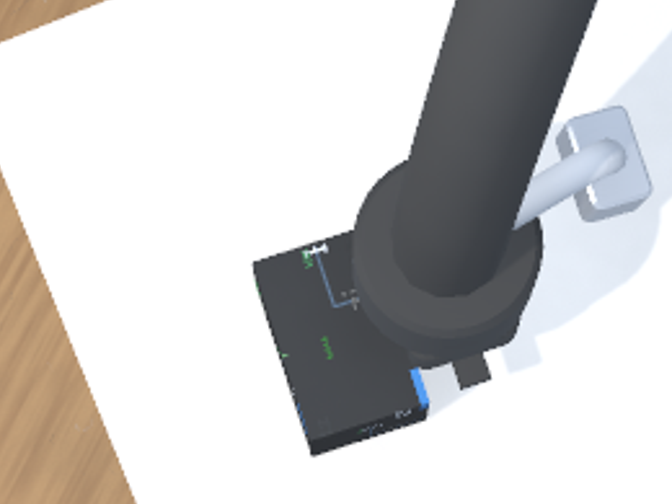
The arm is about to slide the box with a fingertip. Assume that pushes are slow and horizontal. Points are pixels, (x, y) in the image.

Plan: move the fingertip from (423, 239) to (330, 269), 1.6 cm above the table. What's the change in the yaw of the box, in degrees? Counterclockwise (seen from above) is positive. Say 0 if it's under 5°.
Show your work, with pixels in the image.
In the image, it goes mostly left.
The center of mass is at (340, 342). Projected to the push's height, it's at (340, 347).
The push's line passes above the center of mass.
Pushing left, above the center of mass, turns it counterclockwise.
Answer: 28
